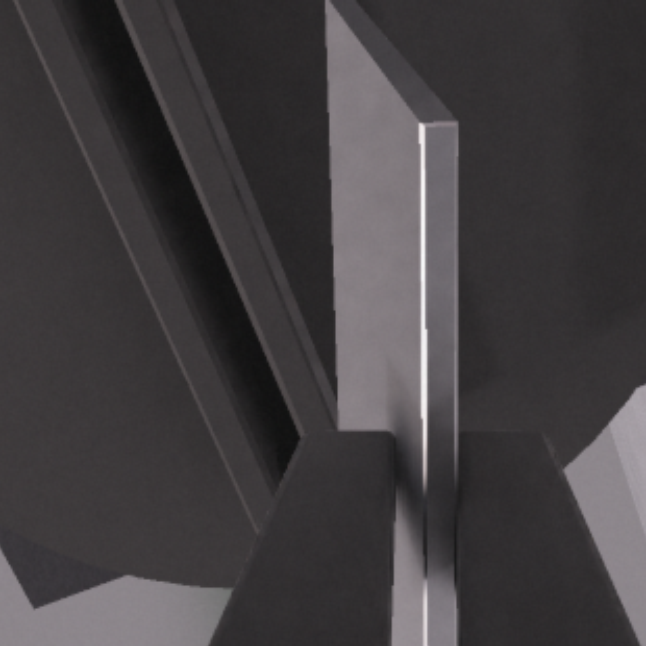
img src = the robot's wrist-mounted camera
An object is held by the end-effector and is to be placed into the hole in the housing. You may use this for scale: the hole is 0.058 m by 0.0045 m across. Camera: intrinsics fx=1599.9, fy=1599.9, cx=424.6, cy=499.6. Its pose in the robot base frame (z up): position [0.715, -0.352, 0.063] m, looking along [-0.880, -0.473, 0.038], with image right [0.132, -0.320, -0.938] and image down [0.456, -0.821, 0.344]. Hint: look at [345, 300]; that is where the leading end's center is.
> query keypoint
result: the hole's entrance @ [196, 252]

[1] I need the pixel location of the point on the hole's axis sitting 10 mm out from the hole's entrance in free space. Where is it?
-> [196, 286]
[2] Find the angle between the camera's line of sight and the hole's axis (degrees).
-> 18.4°
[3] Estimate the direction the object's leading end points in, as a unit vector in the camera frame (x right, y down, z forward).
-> [-0.16, -0.42, 0.90]
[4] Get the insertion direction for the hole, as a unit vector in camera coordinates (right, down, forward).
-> [-0.13, -0.46, 0.88]
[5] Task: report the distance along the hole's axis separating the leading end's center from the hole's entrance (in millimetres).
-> 8 mm
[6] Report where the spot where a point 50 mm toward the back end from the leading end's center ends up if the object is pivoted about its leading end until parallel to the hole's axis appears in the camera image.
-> [411, 559]
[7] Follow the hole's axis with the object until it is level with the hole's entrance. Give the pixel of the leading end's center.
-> [338, 272]
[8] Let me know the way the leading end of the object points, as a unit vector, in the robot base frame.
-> [-1.00, -0.03, 0.04]
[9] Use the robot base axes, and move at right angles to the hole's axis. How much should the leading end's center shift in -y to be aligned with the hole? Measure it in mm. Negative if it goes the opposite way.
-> -7
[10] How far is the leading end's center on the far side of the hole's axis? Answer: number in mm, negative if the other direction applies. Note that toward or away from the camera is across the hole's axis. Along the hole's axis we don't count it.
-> 4
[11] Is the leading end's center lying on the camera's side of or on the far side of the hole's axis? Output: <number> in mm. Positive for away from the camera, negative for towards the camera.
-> 4
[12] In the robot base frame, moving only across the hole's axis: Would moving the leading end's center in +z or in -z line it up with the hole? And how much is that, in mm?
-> +z, 12 mm
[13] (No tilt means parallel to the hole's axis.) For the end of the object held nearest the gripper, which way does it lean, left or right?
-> right
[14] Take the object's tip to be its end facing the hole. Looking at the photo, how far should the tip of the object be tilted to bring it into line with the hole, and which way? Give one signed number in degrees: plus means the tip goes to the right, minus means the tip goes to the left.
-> 1.6°
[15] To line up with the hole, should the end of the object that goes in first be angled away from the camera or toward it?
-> toward
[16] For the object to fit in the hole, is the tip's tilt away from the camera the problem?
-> Yes
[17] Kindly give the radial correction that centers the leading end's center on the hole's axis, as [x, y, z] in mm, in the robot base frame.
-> [0.0, 7.0, 12.2]
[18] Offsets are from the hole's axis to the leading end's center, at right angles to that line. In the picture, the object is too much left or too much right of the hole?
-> Too much right
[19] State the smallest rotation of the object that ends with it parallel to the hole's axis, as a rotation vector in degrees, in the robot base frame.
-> [0, -2, -2]
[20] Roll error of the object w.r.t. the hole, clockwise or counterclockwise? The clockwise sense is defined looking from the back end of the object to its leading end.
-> clockwise
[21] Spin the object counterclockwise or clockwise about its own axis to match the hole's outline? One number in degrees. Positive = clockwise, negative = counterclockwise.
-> -18.8
